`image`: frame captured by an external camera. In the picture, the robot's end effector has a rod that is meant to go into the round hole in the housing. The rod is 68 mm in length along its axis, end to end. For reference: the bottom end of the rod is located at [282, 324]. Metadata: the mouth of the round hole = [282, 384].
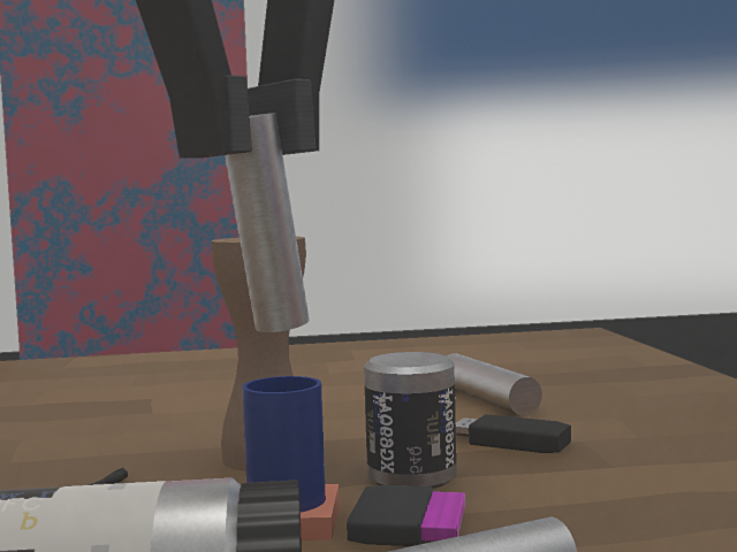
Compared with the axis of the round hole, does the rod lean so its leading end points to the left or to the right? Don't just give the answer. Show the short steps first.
Leading end at [282, 324]
50 mm back along its center line: [257, 174]
If it were straight, that would be at [276, 171]
The difference has a component of 19.2 px to the left
At about 3.13 px/mm, that's 19.2 / 3.13 = 6.1 mm
Its top leans asin(6.1 / 50) = 7° that way, so its leading end points to the right
=> right
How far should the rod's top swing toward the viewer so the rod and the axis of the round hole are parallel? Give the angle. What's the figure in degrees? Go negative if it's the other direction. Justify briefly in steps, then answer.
If it were straight, the rod would be seen about 81° from end-on
It's seen about 75° from end-on
Its top leans 81 - 75 = 6° toward the viewer, so its leading end points away from the viewer
=> -6
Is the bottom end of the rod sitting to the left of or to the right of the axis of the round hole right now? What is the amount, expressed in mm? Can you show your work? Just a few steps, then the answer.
Leading end at [282, 324], round hole at [282, 384]
Gap along the axis ≈ 17.3 mm
Pushed straight in, it lands at [284, 375]
Its miss has a component of 2.9 px to the right
Scale that way ≈ 3.09 px/mm
Offset = 2.9 / 3.09 = 0.9 mm
=> 0.9 mm right
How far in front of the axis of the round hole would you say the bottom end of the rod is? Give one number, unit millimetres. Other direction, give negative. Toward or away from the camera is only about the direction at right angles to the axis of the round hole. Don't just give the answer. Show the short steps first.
Leading end at [282, 324], round hole at [282, 384]
Gap along the axis ≈ 17.3 mm
Pushed straight in, it lands at [284, 375]
Its miss has a component of 8.6 px away from the viewer
Scale that way ≈ 0.64 px/mm
Offset = 8.6 / 0.64 = 13.4 mm
=> -13.4
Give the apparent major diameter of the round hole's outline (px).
71
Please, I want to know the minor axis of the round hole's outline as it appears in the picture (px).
15
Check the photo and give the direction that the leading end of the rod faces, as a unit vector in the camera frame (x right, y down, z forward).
[0.14, 0.97, 0.22]
